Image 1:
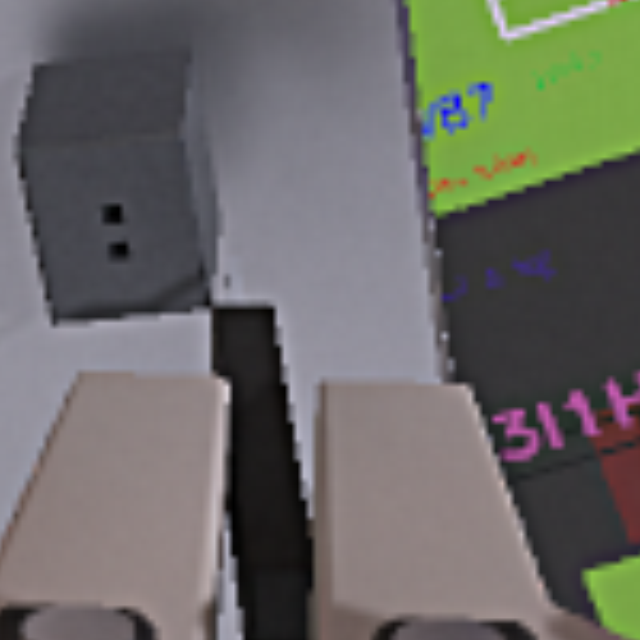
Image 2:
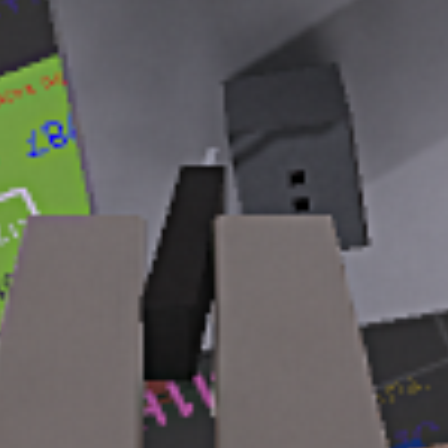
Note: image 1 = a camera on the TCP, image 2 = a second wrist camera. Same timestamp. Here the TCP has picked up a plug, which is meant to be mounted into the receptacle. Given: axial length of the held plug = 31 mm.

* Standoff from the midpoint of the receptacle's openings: 0.2 mm
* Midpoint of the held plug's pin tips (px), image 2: (212, 165)
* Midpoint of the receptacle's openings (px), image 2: (299, 192)

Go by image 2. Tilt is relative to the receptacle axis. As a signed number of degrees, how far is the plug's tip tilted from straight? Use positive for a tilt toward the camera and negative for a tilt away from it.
-2°
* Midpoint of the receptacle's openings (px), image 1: (114, 233)
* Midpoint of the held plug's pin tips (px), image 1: (231, 277)
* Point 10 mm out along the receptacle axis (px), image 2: (308, 245)
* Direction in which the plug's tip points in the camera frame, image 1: [-0.09, -0.48, 0.87]

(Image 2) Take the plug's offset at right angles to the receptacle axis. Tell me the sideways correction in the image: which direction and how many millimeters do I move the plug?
Right, 6.9 mm

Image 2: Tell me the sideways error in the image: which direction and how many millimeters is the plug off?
Left, 6.9 mm
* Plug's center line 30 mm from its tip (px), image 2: (169, 336)
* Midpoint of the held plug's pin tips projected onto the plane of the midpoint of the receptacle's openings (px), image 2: (212, 164)
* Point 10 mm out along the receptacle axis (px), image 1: (101, 322)
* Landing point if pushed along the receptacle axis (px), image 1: (231, 275)

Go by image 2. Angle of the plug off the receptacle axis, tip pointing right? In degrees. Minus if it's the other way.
7
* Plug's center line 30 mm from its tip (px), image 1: (277, 597)

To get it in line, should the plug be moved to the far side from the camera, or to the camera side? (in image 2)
To the far side from the camera, 3.5 mm.

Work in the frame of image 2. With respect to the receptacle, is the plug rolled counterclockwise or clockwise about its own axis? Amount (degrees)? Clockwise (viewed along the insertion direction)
Hard to tell from this view: somewhere between 16 degrees clockwise and 15 degrees counterclockwise. I'd look again from closer, or from another side.
